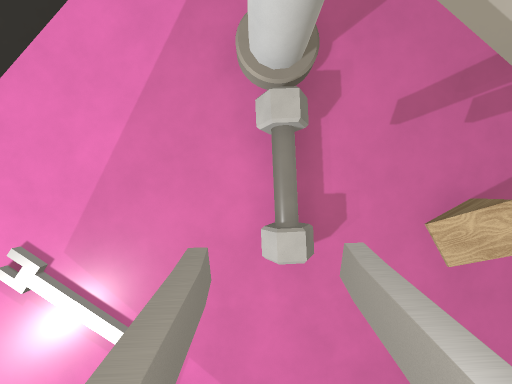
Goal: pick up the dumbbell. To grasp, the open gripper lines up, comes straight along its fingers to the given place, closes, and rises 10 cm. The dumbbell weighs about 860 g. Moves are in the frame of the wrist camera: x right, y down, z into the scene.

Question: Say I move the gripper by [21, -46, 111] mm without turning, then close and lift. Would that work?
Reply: No.

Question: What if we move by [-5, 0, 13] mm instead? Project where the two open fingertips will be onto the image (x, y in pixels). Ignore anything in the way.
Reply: [204, 256] and [321, 252]

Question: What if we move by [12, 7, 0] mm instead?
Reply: [236, 279] and [367, 275]

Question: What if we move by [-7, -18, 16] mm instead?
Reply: [202, 221] and [316, 218]

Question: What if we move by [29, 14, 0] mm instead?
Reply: [272, 295] and [403, 290]
